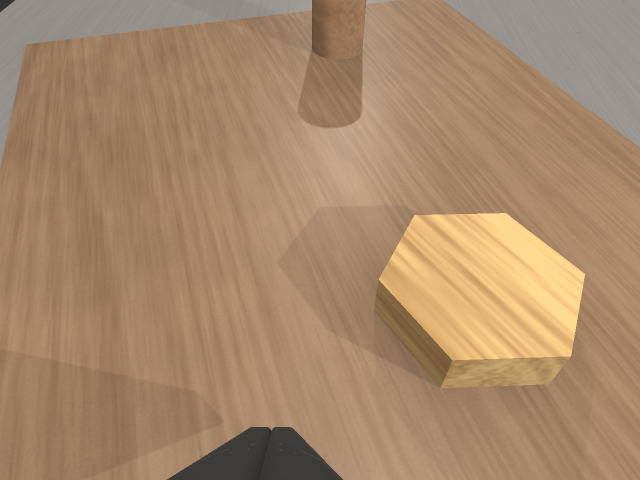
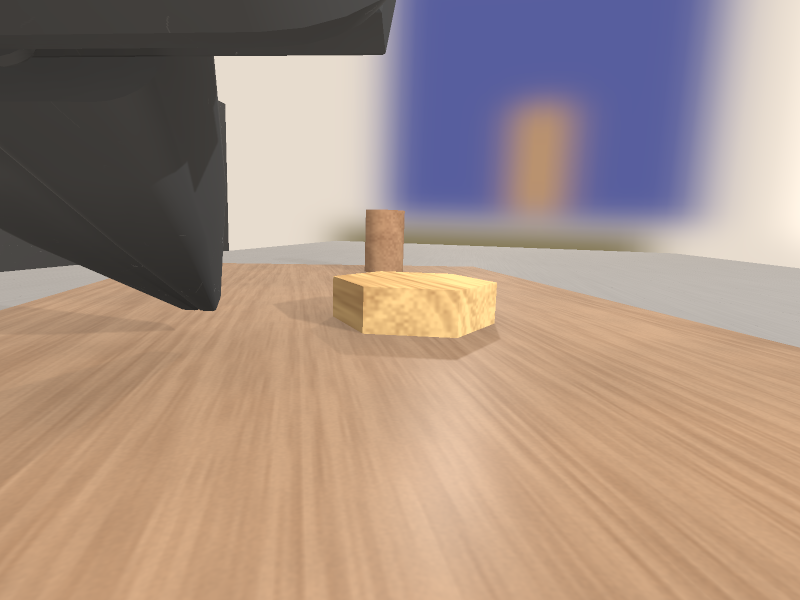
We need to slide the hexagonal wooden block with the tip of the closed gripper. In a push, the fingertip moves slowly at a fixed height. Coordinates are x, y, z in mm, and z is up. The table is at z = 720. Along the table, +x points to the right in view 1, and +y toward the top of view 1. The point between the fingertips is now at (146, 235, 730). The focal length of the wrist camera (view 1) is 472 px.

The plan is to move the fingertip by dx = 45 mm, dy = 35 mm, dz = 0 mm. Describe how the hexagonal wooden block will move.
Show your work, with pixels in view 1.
The push goes from (271, 436) to (437, 313).
In view 1, it goes mostly right.
The center of mass is at (476, 292). Projected to the push's height, it's at (478, 287).
The push's line passes through the center of mass.
Pushing right, through the center of mass, slides it with almost no turn.
Answer: It slides along with almost no turn.
